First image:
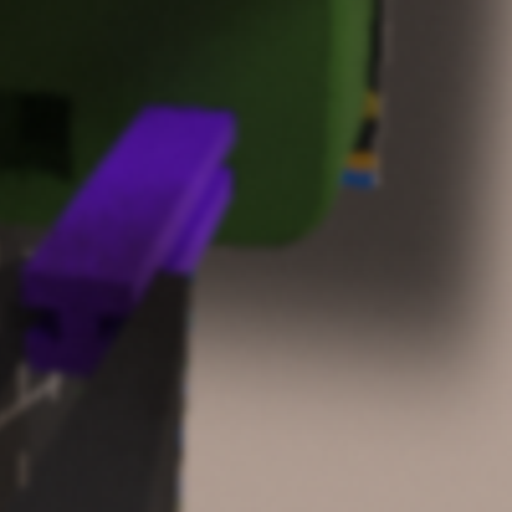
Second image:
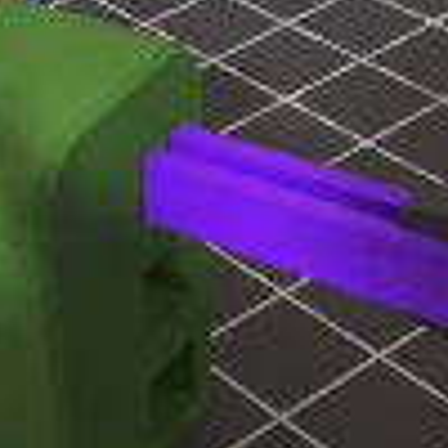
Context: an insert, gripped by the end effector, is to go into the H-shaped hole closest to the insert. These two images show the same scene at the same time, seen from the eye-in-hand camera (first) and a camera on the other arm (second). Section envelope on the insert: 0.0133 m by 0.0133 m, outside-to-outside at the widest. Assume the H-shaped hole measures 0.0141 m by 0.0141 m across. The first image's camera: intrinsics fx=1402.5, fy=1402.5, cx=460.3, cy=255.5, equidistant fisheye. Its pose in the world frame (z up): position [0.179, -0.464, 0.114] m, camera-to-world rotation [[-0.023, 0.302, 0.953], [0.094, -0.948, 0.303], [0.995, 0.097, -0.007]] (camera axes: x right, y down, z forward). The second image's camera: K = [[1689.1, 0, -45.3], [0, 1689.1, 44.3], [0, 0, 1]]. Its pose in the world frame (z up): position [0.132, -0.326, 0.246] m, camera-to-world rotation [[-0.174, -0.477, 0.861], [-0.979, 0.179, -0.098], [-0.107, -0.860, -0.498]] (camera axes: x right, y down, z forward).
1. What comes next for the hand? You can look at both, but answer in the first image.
It's lined up and straight, so slide it straight in.
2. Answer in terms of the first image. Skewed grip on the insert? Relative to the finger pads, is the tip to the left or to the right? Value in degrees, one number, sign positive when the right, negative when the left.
0.0
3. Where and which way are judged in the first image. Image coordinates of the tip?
[189, 151]
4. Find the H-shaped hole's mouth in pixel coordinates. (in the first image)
[188, 150]
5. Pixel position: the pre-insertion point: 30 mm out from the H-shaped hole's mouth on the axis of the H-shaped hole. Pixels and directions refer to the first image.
[139, 227]
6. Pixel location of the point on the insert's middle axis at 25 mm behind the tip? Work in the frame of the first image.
[149, 214]
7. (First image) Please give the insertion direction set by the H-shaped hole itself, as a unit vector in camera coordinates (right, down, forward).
[0.05, -0.41, 0.91]
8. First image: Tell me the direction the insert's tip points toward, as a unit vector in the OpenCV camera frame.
[0.05, -0.41, 0.91]
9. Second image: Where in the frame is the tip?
[161, 171]
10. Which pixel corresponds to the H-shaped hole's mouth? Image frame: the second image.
[161, 171]
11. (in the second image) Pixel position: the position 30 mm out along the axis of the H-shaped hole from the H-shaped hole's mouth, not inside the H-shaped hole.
[311, 220]
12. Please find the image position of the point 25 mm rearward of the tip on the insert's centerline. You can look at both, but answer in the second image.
[286, 211]
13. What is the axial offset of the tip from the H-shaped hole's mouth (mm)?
0.2 mm
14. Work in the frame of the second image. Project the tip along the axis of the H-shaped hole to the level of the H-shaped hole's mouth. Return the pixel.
[161, 170]
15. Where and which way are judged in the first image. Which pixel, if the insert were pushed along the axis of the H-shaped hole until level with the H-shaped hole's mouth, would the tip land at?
[189, 150]
